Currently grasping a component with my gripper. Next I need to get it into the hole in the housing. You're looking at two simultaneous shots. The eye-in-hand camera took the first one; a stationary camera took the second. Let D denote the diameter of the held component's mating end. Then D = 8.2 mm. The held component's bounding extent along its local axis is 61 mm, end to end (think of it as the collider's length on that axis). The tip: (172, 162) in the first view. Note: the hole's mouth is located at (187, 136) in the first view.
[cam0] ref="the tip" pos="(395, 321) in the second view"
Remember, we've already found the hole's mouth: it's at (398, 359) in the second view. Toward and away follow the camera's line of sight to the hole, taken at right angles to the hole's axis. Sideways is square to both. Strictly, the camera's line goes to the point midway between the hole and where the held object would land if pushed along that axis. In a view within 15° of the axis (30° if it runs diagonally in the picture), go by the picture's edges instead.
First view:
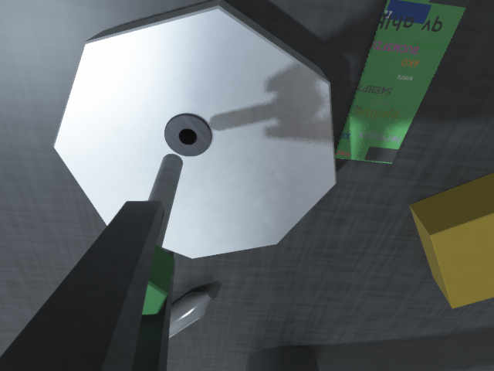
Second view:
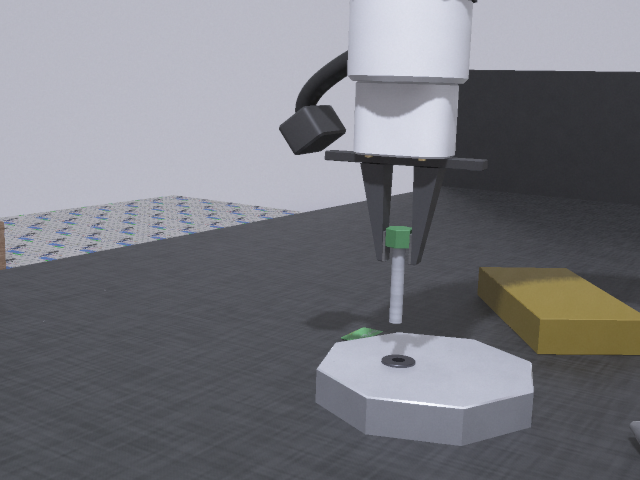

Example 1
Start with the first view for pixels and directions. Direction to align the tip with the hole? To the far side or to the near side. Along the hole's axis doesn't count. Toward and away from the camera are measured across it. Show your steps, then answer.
The first view: tip at (172, 162), hole at (187, 136)
The second view: tip at (395, 321), hole at (398, 359)
Let g be the gap along the axis, d the offset away from the first view's camera, and s the offset to the right in the first view
s ≈ -3.2 mm
In the first view it looks 11.3 mm out along the axis: 0.49 g + 0.87 d + 0.02 s = 11.3
In the second view it looks 23.9 mm out along the axis: 0.95 g - 0.21 d + 0.24 s = 23.9
Solving: g = 25.7 mm, d = -1.4 mm
So: Far side

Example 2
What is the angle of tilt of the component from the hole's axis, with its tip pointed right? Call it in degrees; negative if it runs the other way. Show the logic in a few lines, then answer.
Tip at (172, 162)
20 mm back along its center line: (163, 193)
If it were straight, that would be at (163, 193)
The difference has a component of 0.0 px right
At about 2.97 px/mm, that's 0.0 / 2.97 = 0.0 mm
Its rear end leans asin(0.0 / 20) = 0° that way
So: 0
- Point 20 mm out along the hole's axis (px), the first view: (181, 159)
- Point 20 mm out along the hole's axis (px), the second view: (399, 330)
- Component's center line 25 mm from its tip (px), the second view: (397, 283)
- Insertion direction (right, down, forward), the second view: [-0.03, 0.98, 0.18]
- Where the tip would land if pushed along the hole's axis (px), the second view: (393, 360)
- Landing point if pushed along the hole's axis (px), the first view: (181, 132)
